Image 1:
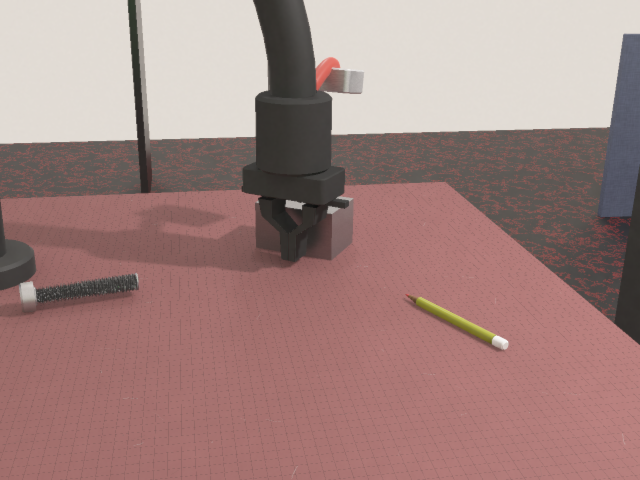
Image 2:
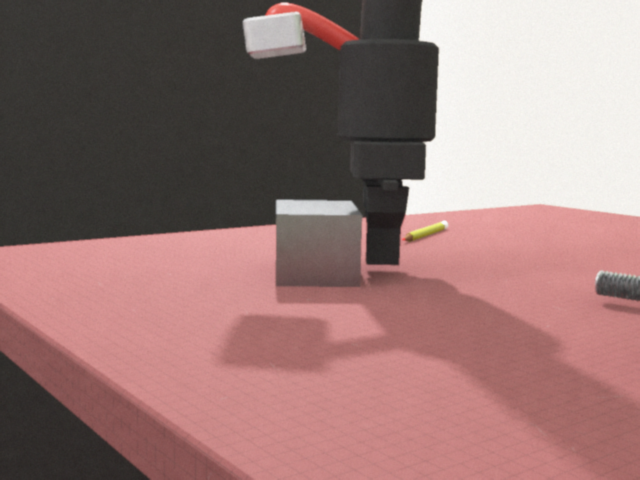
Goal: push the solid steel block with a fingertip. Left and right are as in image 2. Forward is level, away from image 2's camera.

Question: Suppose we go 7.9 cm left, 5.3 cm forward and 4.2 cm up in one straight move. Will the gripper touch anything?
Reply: Yes
